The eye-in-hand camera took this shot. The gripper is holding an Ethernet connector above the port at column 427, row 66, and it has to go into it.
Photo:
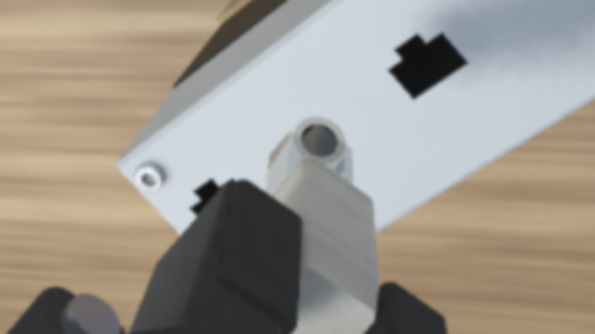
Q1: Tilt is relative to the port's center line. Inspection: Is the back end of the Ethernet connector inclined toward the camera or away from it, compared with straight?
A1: The back end is inclined 8° toward the camera.

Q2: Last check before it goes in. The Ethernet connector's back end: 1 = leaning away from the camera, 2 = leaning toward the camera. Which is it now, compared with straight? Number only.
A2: 2

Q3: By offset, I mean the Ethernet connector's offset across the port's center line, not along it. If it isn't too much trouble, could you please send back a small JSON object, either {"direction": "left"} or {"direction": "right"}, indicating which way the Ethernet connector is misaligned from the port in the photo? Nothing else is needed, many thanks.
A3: {"direction": "left"}

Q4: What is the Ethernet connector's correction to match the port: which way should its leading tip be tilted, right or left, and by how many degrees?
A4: Right, 11 degrees

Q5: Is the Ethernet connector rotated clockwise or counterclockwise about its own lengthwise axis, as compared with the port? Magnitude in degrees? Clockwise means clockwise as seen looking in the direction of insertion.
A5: 10° counterclockwise

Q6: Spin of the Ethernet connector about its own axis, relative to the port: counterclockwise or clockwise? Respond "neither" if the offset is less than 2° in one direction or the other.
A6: Counterclockwise

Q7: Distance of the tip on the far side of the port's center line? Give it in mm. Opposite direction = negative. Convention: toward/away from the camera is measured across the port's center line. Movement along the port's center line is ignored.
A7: 8.1

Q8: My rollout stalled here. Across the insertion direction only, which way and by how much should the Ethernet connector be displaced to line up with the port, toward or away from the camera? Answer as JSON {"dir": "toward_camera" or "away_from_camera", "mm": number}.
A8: {"dir": "toward_camera", "mm": 8.1}
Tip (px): [309, 162]
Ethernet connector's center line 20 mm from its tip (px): [306, 236]
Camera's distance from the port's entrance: 18.2 cm
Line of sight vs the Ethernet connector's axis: 28°
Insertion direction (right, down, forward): [0.24, -0.39, 0.89]
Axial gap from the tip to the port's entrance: 26.5 mm
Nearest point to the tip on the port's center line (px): [397, 149]
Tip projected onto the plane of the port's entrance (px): [349, 80]
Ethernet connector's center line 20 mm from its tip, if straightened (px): [270, 242]
